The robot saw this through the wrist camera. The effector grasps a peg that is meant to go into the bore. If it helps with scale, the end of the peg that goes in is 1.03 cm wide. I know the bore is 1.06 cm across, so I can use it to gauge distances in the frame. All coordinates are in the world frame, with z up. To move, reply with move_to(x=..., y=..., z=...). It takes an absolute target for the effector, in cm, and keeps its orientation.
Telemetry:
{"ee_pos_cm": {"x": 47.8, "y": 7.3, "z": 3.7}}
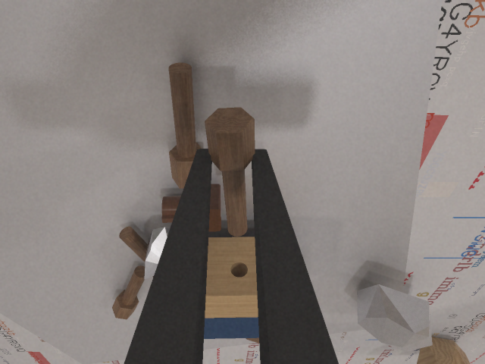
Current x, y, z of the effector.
{"x": 47.8, "y": 7.3, "z": 3.7}

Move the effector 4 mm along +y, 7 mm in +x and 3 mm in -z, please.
move_to(x=48.5, y=7.7, z=3.4)
